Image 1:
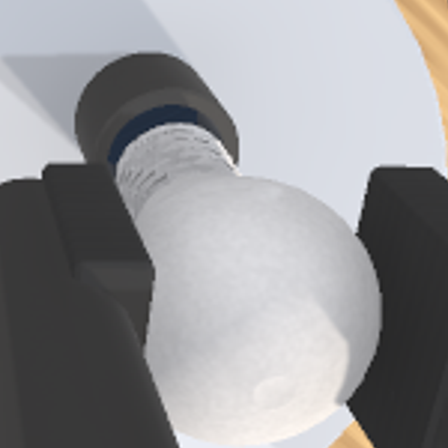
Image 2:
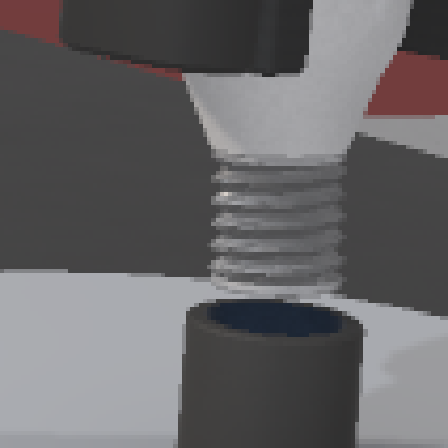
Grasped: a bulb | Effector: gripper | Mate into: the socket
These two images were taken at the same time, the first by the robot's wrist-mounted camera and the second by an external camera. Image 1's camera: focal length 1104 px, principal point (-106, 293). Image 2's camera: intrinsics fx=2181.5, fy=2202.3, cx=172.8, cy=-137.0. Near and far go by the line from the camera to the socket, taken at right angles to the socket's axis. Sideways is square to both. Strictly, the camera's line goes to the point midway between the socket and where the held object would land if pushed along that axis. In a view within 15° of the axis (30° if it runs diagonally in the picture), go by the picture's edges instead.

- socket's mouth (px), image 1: (165, 160)
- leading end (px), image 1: (170, 172)
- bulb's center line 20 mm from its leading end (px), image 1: (210, 257)
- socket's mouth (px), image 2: (275, 318)
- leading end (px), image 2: (276, 285)
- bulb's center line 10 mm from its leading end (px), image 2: (278, 187)
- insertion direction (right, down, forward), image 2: [-0.07, 1.00, 0.03]
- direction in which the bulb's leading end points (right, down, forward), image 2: [-0.02, 1.00, -0.01]
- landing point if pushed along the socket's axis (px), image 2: (274, 317)
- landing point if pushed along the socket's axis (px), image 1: (164, 162)

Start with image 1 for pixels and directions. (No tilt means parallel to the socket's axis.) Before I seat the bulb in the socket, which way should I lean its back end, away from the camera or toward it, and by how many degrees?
Toward the camera, by 3.1 degrees.

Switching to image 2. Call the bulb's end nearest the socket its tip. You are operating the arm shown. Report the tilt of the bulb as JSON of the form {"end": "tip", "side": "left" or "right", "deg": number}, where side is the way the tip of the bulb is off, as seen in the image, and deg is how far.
{"end": "tip", "side": "right", "deg": 3.0}
